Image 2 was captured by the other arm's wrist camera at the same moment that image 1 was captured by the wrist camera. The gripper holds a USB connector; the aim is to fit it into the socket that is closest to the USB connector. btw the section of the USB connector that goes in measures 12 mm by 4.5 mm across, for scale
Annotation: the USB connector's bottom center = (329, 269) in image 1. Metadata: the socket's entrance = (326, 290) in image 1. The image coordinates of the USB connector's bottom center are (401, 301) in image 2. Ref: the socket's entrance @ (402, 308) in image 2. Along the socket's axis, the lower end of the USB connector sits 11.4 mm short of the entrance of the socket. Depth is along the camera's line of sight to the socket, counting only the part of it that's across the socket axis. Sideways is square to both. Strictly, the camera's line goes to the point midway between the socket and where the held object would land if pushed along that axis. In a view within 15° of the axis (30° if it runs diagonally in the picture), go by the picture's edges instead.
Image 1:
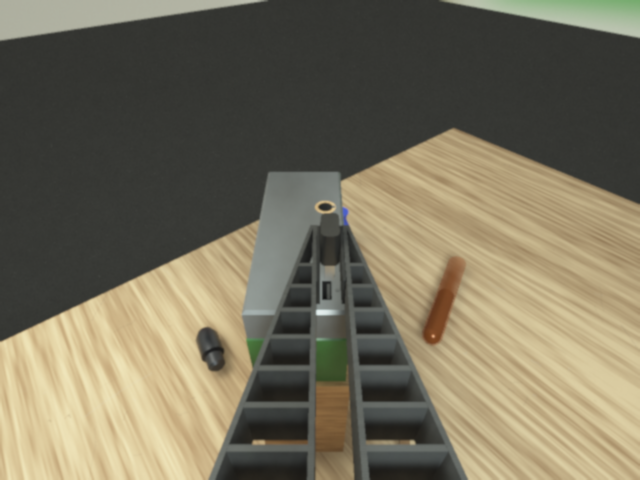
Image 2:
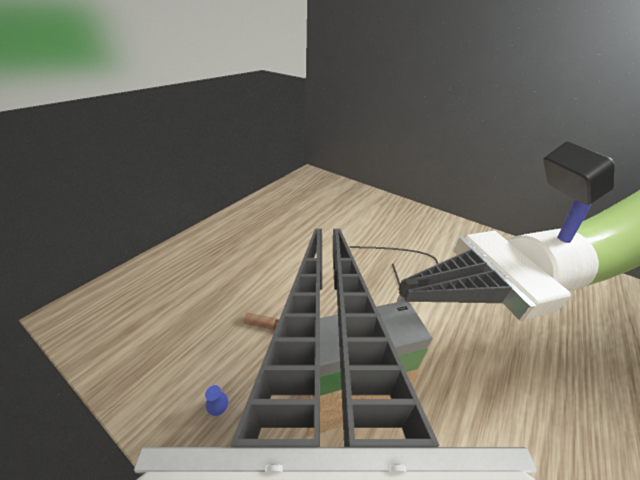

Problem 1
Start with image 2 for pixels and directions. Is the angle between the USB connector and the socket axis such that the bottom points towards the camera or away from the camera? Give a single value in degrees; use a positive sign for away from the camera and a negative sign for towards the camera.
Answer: -4
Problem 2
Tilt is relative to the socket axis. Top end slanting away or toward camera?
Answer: away
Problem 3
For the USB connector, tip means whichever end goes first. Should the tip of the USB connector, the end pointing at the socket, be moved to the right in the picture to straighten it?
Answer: Yes
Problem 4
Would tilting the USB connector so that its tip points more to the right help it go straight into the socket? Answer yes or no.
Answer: yes
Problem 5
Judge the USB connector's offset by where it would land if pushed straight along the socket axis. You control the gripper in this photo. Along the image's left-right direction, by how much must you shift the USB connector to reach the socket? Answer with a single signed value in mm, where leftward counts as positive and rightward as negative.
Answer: -3 mm
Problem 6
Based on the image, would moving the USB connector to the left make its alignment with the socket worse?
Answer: Yes
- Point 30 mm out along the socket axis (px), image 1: (327, 245)
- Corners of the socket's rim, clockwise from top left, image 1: (321, 281), (331, 281), (331, 300), (322, 300)
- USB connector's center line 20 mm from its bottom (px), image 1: (329, 242)
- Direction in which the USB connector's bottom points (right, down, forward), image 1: [0.00, 0.66, 0.75]
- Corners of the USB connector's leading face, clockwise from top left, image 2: (396, 300), (405, 299), (407, 302), (398, 303)
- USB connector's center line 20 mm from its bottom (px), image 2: (408, 289)
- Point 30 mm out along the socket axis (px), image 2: (408, 290)
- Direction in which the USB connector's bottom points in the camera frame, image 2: [-0.16, 0.79, 0.59]
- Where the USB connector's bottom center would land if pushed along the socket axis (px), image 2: (399, 308)
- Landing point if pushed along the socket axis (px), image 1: (328, 285)
